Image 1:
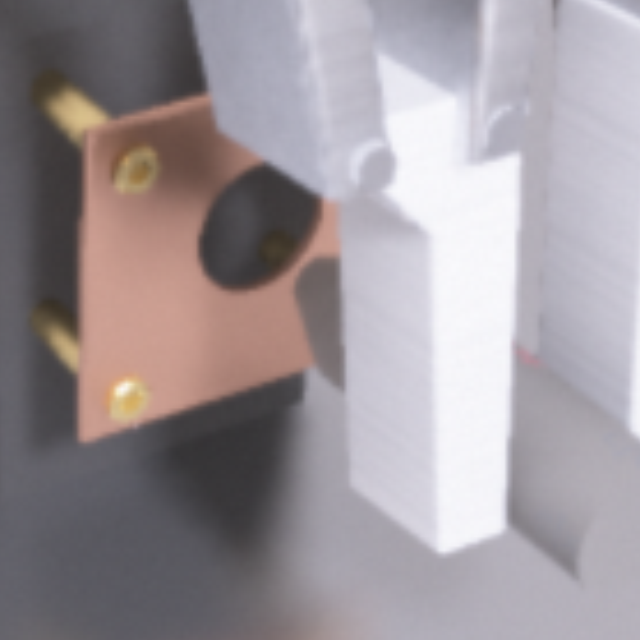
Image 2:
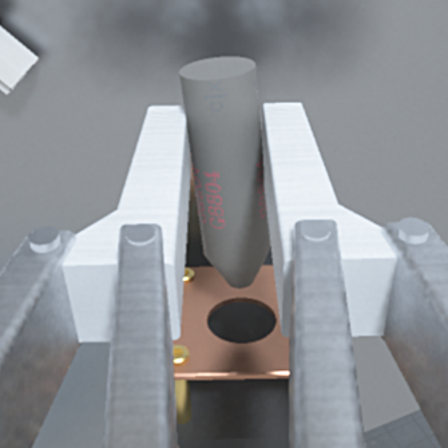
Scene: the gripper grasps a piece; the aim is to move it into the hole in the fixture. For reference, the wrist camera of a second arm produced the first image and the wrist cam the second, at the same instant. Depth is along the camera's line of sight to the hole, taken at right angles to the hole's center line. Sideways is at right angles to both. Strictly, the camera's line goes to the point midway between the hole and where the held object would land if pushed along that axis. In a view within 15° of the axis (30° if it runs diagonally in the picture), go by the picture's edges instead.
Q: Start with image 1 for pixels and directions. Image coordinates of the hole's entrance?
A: (261, 226)
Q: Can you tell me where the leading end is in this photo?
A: (315, 280)
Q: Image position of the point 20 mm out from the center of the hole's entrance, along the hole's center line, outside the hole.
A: (355, 311)
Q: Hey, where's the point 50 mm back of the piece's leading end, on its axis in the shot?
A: (602, 504)
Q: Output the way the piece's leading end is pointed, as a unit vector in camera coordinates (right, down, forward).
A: [-0.62, -0.58, 0.53]
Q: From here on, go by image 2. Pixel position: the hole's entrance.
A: (241, 319)
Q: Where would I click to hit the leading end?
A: (240, 280)
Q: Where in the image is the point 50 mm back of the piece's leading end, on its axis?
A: (219, 90)
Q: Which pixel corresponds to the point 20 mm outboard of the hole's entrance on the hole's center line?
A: (240, 253)
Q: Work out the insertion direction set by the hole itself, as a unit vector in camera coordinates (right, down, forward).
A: [0.03, 0.91, 0.42]
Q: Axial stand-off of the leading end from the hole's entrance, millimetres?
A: 11.7 mm
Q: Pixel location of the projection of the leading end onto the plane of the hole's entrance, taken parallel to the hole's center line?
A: (241, 317)
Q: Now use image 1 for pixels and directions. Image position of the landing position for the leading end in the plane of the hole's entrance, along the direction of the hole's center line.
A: (261, 231)
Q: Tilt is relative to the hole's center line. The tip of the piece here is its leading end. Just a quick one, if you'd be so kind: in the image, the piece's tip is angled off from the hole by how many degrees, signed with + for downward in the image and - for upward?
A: +3°
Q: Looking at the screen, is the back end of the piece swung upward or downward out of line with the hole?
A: upward
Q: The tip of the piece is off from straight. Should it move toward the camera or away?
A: away
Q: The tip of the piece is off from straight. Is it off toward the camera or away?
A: toward
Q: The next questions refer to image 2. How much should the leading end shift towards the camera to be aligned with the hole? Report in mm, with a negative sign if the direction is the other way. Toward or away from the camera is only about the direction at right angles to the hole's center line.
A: 0.7
